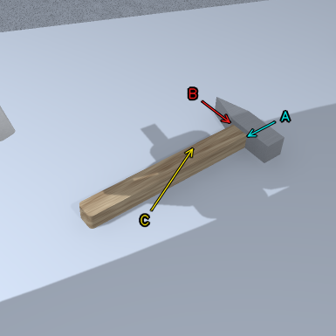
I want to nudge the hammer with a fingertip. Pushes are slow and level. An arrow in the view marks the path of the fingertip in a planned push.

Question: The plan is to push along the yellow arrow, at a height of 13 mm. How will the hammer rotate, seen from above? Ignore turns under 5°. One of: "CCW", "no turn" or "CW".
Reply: CW
